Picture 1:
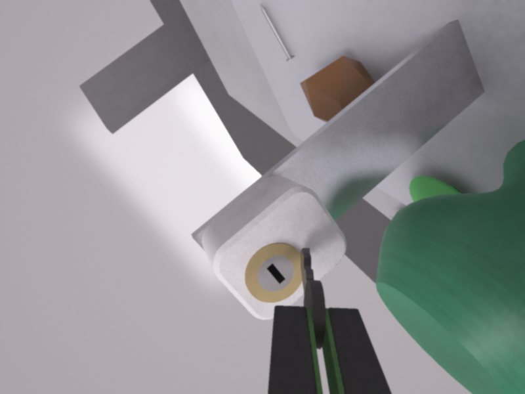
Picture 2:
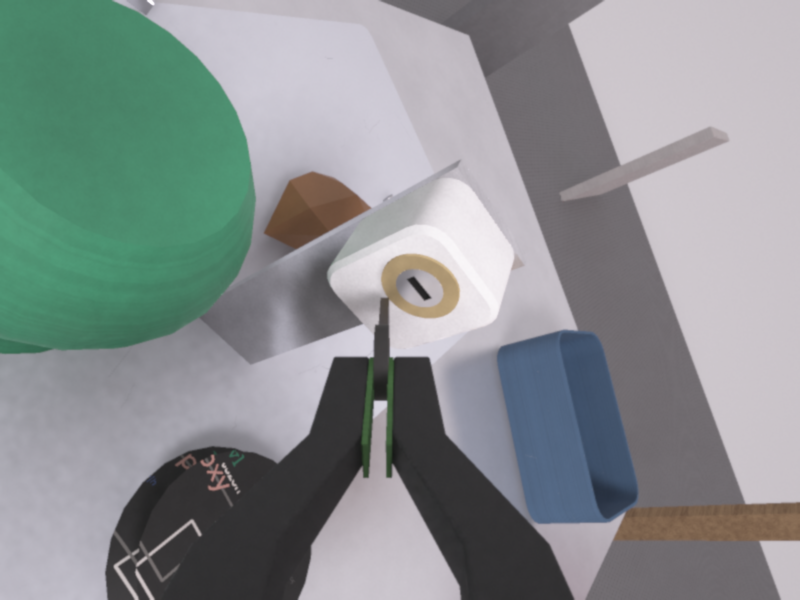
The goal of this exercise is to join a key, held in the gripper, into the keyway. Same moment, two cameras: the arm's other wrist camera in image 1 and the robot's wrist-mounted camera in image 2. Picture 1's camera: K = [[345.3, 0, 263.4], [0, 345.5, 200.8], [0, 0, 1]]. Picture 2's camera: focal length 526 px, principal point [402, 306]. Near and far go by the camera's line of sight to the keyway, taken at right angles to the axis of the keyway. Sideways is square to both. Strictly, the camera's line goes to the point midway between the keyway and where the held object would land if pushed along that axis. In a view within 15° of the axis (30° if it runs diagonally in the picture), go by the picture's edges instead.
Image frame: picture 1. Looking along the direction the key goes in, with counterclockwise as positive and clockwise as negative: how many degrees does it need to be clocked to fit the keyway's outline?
36°
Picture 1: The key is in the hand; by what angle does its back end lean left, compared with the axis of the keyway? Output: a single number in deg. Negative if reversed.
24
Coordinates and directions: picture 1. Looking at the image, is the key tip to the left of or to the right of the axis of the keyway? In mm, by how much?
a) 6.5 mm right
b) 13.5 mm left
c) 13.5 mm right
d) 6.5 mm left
c
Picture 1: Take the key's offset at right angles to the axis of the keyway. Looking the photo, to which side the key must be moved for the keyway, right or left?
Left
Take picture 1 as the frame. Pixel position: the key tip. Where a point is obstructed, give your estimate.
[304, 252]
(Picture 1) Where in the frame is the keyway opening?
[276, 273]
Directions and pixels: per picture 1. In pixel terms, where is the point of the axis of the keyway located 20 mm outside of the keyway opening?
[297, 299]
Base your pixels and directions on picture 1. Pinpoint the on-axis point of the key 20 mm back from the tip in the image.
[309, 288]
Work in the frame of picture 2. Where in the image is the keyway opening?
[419, 288]
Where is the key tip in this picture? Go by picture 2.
[385, 305]
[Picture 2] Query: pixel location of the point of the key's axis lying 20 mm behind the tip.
[383, 340]
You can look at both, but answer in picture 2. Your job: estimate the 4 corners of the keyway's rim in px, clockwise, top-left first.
[406, 279], [414, 275], [432, 298], [424, 300]
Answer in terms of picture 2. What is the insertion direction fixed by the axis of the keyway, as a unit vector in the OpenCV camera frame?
[0.32, -0.67, 0.67]
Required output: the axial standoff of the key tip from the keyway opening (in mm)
1.9
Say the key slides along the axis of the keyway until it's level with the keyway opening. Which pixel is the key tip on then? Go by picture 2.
[387, 301]
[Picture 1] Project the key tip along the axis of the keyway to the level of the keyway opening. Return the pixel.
[302, 250]
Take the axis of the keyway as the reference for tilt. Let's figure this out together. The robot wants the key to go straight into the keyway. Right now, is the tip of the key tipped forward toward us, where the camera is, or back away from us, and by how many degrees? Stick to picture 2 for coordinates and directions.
Back away from us, 21 degrees.
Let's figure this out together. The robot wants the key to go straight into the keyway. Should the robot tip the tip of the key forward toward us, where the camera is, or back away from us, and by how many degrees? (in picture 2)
Forward toward us, 21 degrees.
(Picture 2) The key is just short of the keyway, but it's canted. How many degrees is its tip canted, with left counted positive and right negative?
+12°
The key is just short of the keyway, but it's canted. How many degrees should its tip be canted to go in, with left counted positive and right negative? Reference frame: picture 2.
-12°
